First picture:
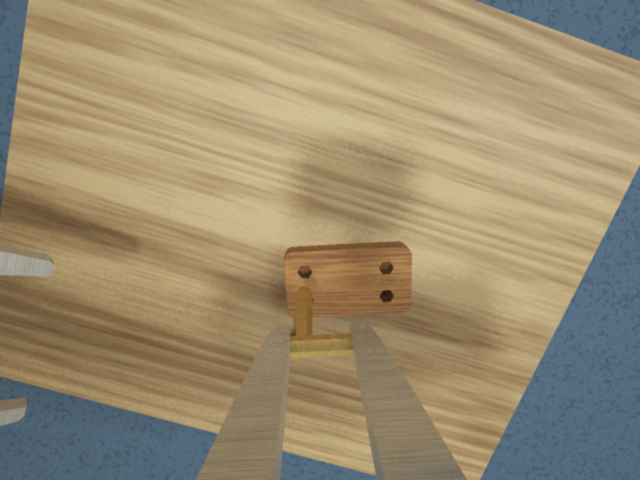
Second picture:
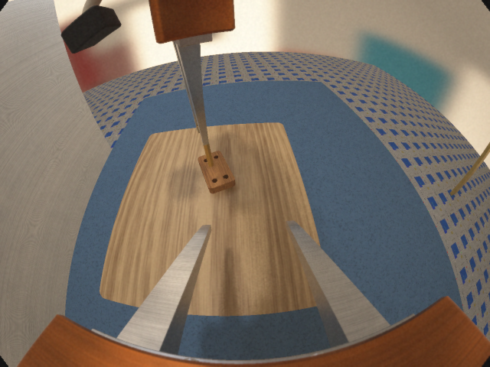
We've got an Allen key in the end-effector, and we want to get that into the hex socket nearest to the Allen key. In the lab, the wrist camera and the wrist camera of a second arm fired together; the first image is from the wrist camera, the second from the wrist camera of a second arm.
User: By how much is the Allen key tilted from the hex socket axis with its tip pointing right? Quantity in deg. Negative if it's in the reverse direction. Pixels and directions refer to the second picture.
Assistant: 0
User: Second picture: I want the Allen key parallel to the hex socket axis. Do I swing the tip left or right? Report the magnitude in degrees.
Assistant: 0°
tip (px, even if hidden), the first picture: [304, 292]
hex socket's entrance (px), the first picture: [304, 272]
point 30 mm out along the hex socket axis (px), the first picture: [303, 291]
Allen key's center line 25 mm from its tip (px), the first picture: [303, 314]
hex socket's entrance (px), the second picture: [214, 180]
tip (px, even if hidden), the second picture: [211, 165]
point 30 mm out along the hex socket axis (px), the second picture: [211, 166]
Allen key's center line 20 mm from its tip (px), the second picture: [208, 154]
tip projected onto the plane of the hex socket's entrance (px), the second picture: [214, 180]
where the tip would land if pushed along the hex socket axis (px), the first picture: [305, 272]
